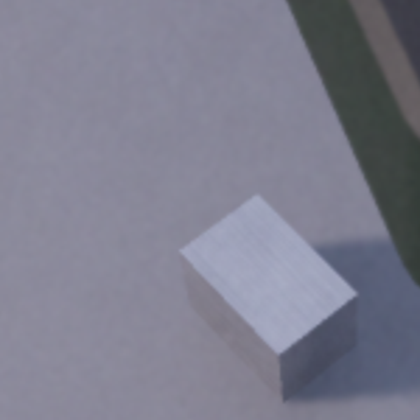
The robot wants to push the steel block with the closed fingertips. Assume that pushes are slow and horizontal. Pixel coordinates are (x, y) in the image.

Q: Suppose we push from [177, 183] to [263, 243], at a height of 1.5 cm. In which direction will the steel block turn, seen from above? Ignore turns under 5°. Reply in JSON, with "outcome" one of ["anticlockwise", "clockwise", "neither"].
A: {"outcome": "clockwise"}
